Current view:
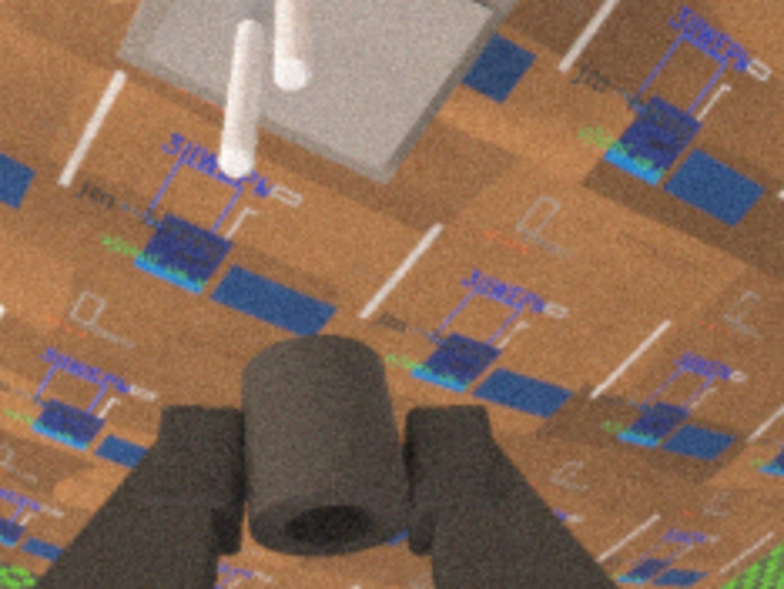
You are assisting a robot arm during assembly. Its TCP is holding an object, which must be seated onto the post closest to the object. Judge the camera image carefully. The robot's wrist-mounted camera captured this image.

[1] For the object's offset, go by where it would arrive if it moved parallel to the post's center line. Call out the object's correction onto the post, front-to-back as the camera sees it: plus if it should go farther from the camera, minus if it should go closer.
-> -3.2 mm

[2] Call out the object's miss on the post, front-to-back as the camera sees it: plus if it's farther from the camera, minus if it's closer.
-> +3.2 mm

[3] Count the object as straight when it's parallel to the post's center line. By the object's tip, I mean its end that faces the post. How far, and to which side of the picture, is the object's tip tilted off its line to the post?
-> 4° to the left

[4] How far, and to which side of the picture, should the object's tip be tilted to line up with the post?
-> 4° to the right

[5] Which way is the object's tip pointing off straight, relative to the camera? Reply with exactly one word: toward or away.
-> toward

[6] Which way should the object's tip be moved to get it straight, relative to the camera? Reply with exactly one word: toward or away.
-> away

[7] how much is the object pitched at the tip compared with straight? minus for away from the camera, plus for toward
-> +6°

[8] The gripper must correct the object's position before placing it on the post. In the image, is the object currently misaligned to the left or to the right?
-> To the right

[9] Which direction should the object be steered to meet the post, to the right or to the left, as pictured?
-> It should be steered to the left.
